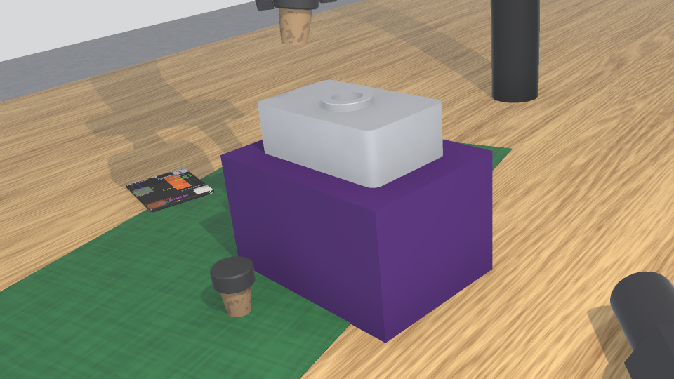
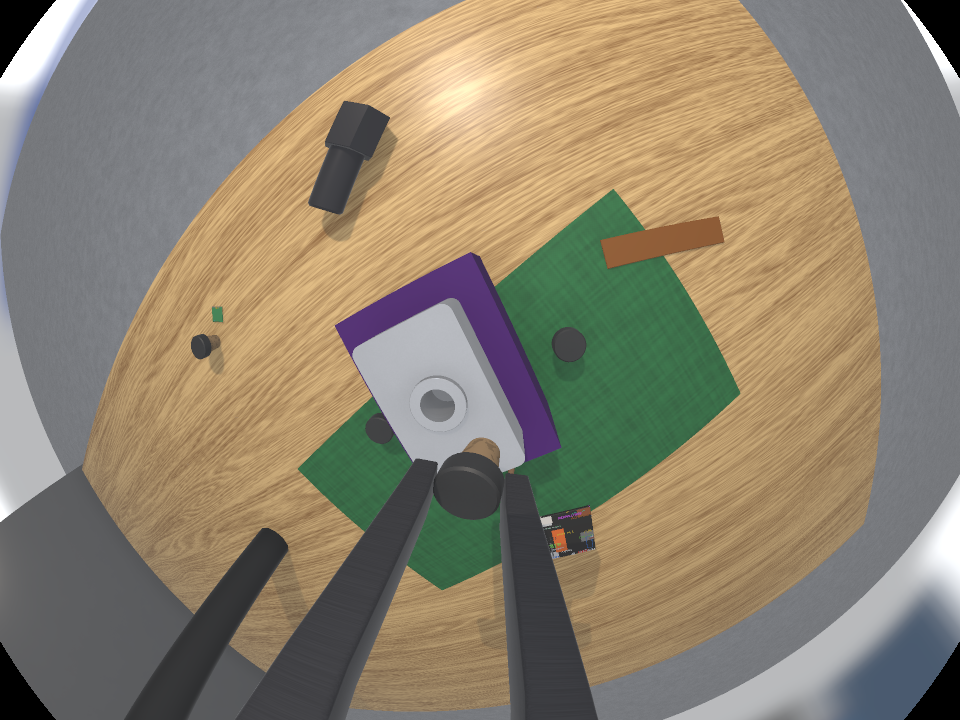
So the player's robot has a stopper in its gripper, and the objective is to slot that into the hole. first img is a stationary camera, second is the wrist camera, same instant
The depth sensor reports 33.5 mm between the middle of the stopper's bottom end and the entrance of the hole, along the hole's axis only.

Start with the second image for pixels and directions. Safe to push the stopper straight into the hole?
Not yet. Tilt the stopper's rear end 8.3° right and 4.8° towards the camera, pivoting on its leading end. Shift the stopper 26.7 mm left. Then guide it straight in.
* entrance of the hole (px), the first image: (347, 96)
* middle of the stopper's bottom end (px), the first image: (294, 43)
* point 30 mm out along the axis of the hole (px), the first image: (342, 44)
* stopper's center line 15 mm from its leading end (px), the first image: (295, 15)
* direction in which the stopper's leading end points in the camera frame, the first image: [-0.05, 0.95, 0.32]
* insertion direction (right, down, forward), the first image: [0.09, 0.91, 0.40]
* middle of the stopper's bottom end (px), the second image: (483, 452)
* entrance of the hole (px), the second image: (437, 406)
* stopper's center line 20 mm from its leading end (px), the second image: (472, 479)
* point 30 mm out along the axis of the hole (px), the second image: (425, 432)
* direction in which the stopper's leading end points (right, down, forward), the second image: [0.23, -0.30, 0.93]
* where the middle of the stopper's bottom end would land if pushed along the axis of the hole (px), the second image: (487, 419)
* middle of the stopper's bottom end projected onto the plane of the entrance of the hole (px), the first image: (301, 101)
